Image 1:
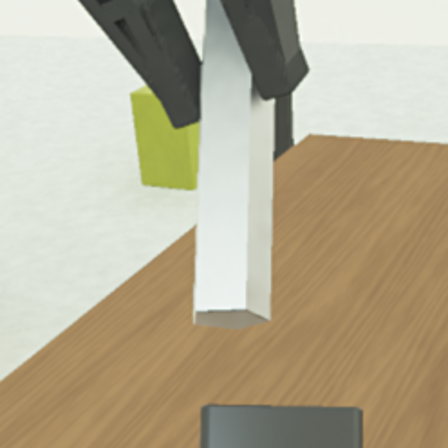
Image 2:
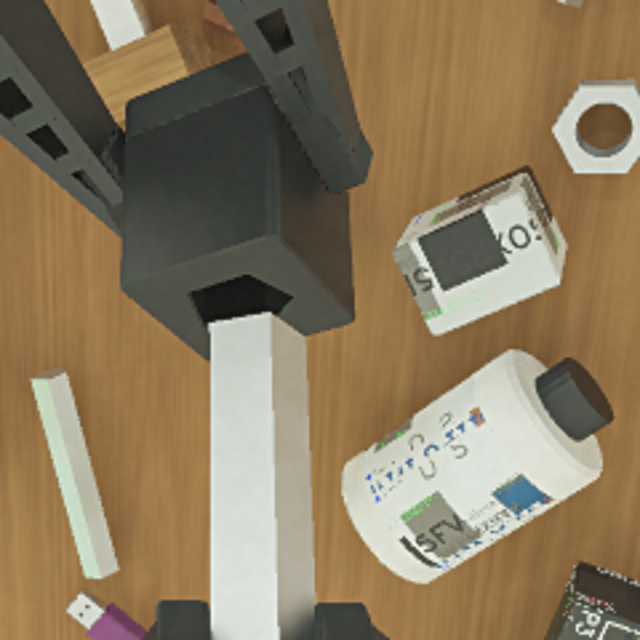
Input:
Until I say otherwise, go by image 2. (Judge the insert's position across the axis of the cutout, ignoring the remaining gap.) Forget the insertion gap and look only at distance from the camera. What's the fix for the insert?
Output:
Move it away from the camera.
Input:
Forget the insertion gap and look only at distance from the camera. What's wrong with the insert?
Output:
Too close to the camera.
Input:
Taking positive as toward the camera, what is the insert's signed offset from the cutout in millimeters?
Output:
+16.1 mm
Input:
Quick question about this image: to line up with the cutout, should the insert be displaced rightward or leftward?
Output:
It should be displaced leftward.
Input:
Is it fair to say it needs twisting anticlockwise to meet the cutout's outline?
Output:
Yes
